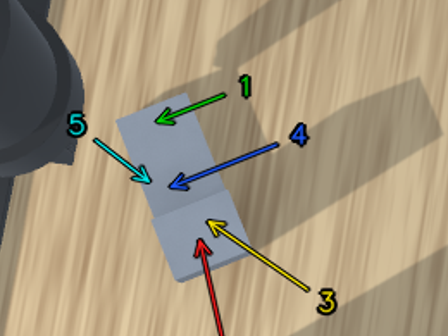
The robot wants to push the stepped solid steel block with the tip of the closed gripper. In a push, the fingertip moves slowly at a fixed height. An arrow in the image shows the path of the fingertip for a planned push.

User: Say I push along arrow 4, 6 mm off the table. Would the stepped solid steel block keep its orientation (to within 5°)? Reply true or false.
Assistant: false

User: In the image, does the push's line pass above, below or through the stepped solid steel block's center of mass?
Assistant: Above it

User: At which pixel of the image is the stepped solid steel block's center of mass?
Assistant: (192, 211)

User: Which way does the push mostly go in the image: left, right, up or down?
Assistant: left
